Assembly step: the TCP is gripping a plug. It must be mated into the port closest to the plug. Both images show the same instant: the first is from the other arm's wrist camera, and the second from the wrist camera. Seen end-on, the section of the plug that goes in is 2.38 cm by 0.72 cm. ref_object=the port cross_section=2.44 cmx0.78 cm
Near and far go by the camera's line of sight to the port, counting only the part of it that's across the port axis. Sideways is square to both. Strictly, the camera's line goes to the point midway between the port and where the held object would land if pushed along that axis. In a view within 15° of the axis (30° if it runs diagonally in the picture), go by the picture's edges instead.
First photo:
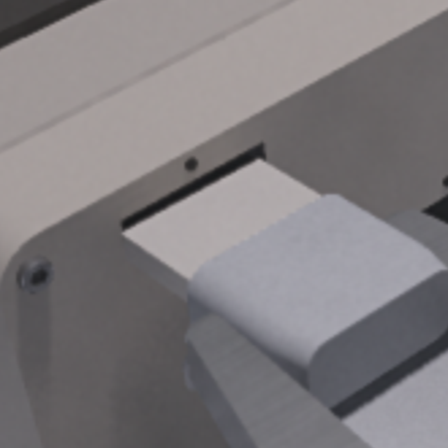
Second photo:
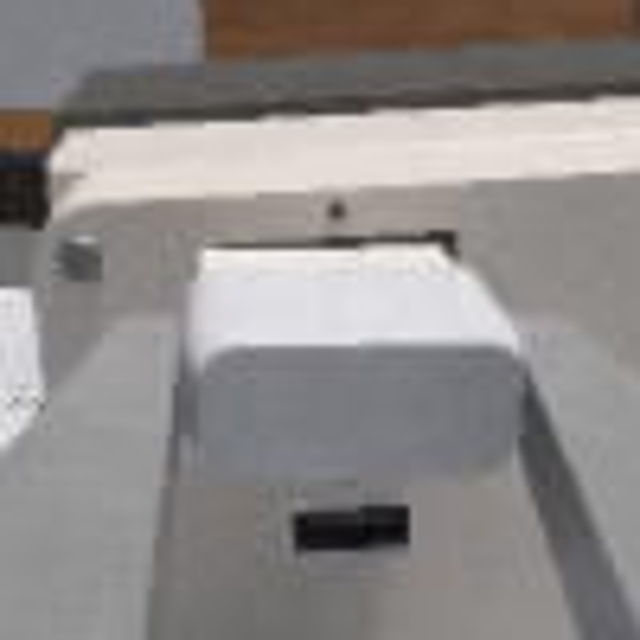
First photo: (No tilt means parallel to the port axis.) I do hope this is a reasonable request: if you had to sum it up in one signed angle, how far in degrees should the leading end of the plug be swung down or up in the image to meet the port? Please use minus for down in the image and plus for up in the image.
+2.8°
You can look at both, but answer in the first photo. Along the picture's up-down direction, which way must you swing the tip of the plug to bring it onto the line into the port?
Upward
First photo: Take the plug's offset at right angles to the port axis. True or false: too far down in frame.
True
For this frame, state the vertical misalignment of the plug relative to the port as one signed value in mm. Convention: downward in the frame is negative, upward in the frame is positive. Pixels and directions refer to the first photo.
-1.8 mm
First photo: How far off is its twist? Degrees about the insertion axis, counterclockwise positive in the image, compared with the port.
-3.4
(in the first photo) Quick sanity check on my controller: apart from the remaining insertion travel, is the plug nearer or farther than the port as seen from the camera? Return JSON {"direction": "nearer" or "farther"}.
{"direction": "nearer"}
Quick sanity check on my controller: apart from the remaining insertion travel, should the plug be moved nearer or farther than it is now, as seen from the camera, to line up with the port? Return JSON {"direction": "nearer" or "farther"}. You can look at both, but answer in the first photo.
{"direction": "farther"}
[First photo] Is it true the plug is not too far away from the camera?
Yes
